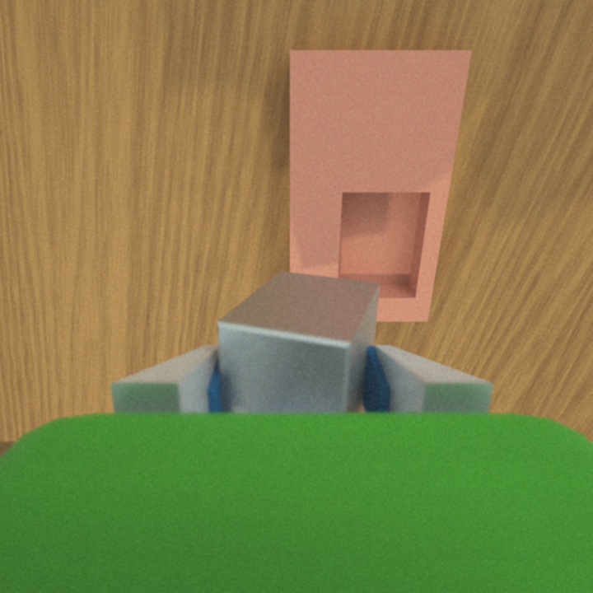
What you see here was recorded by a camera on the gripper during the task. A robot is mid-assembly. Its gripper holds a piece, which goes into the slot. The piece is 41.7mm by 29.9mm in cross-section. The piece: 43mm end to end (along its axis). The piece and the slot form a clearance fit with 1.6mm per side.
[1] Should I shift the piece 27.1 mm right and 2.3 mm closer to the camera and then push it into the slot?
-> No. Tilt the piece's back end 15° right and 13° farther from the camera, pivoting on its leading end. Then make that move, and push it straight in.
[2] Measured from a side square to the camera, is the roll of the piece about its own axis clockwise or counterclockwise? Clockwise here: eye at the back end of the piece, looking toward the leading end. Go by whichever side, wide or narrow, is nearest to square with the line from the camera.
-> Counterclockwise
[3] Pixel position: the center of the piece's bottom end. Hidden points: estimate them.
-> (326, 340)
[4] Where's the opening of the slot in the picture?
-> (380, 248)
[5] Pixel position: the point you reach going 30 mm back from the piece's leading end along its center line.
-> (296, 388)
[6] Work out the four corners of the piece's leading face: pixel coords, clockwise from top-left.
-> (284, 273), (377, 284), (366, 404), (282, 387)
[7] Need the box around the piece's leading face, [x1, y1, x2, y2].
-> [282, 273, 377, 404]
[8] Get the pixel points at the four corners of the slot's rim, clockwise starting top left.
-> (342, 192), (430, 192), (415, 298), (336, 298)
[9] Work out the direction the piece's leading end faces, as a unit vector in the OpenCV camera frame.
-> [0.32, -0.32, 0.89]
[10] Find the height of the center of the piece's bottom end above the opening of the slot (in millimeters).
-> 50.6 mm
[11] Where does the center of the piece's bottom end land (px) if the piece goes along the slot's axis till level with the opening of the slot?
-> (317, 272)
